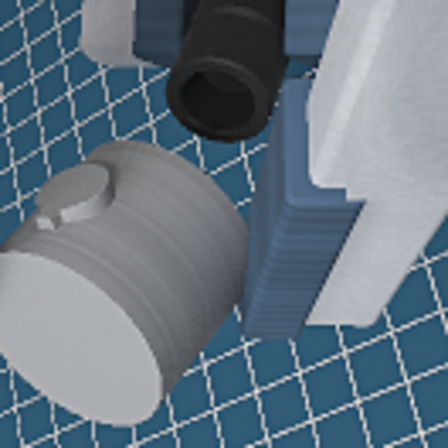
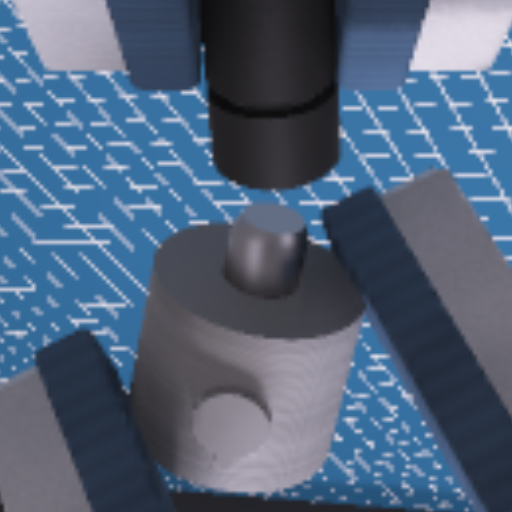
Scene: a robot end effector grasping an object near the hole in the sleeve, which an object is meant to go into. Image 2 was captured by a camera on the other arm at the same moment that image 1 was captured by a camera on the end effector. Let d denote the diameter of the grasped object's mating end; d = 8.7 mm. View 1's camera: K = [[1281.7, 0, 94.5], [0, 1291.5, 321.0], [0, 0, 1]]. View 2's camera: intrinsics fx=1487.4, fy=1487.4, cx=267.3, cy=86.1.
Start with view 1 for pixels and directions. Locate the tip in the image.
[196, 189]

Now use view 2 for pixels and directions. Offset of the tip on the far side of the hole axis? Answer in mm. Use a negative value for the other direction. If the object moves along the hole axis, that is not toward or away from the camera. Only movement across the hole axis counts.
4.2

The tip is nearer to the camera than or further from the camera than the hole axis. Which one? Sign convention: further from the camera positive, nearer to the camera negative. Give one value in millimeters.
4.2

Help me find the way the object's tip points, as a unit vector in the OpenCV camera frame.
[0.19, -0.90, -0.39]

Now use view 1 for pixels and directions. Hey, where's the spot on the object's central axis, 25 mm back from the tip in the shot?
[80, 324]

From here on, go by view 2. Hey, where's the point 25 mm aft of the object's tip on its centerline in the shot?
[233, 403]

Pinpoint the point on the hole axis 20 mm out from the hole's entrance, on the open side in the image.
[286, 308]

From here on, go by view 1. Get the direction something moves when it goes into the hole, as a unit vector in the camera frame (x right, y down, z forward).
[0.30, -0.75, 0.59]

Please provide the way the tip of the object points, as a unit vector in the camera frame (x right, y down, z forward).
[0.55, -0.64, 0.54]

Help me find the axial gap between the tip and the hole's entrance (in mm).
10.7 mm

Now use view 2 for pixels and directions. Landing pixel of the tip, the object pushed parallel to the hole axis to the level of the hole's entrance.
[268, 135]

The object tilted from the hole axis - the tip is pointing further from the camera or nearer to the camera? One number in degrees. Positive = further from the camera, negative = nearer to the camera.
6

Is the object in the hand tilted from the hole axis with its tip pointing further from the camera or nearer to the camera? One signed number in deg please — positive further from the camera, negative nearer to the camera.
6

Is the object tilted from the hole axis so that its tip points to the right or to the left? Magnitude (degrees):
Right, 14 degrees

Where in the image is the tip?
[273, 217]

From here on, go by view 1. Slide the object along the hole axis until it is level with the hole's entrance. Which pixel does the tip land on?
[218, 129]

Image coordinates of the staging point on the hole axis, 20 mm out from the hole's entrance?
[173, 219]

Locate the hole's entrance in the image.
[217, 103]

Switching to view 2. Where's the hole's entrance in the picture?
[276, 156]
